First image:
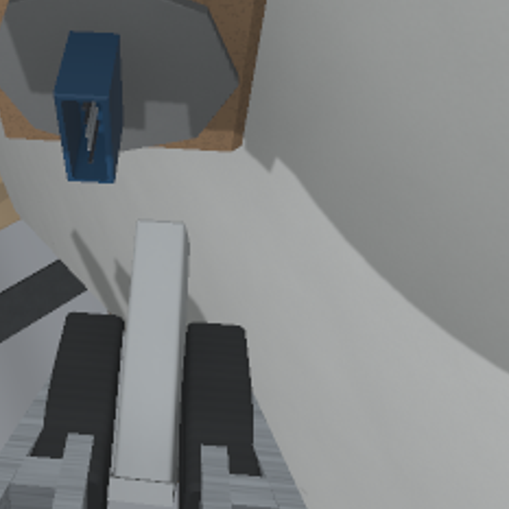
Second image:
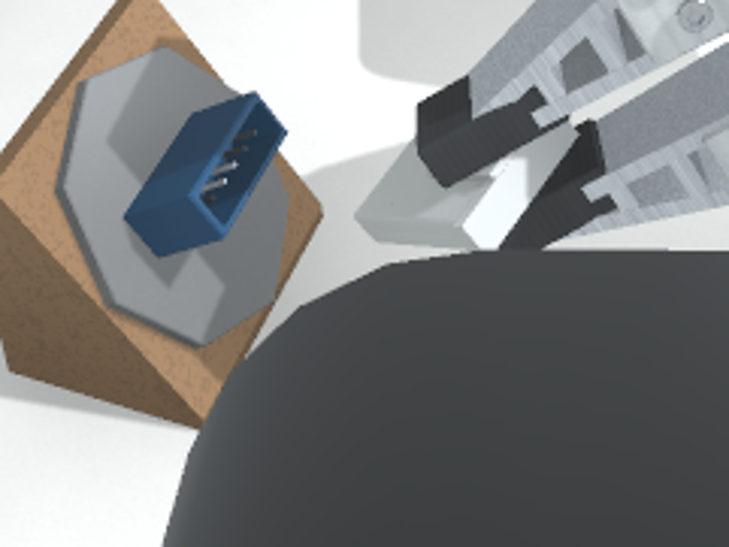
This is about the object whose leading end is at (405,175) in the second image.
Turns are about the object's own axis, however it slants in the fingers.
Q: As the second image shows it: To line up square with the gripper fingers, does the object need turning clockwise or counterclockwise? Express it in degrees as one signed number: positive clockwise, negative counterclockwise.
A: +4
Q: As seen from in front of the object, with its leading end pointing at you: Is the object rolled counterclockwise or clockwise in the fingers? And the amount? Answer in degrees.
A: Clockwise, 4°
